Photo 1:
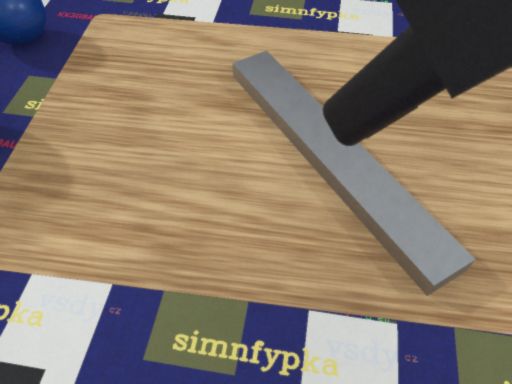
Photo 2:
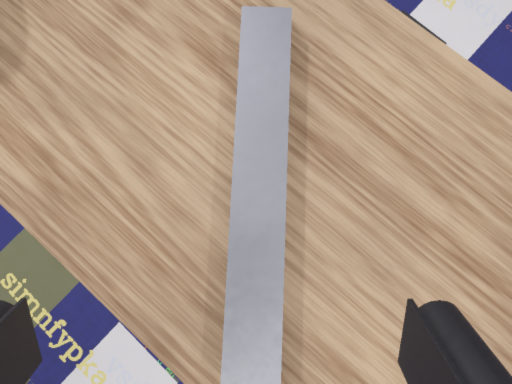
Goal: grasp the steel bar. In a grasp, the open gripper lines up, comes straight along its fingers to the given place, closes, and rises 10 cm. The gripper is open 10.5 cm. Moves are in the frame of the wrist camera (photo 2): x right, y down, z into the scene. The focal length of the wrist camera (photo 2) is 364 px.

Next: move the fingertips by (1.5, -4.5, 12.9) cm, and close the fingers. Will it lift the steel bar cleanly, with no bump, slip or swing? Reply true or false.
true

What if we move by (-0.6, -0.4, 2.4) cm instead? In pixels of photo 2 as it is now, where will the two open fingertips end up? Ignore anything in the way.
(59, 292) and (357, 293)

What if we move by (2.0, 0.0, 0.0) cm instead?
(103, 329) and (471, 330)
